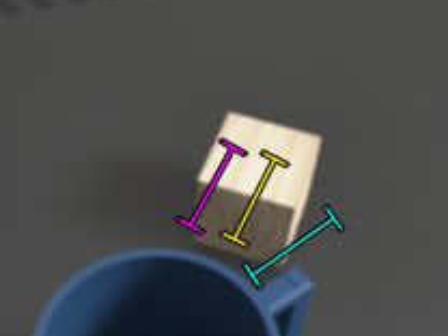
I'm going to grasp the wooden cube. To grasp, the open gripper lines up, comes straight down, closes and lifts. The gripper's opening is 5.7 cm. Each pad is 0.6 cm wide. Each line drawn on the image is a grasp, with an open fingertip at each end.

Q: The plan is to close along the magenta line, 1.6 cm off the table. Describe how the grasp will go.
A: It's held firmly, and lifts cleanly.
